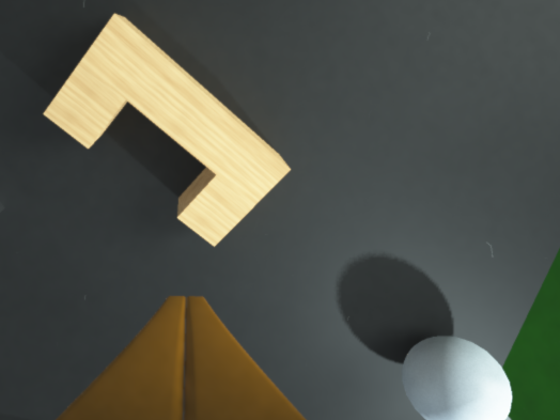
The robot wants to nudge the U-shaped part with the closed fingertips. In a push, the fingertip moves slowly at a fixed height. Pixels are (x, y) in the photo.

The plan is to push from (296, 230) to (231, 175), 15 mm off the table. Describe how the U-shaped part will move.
It slides along with almost no turn.
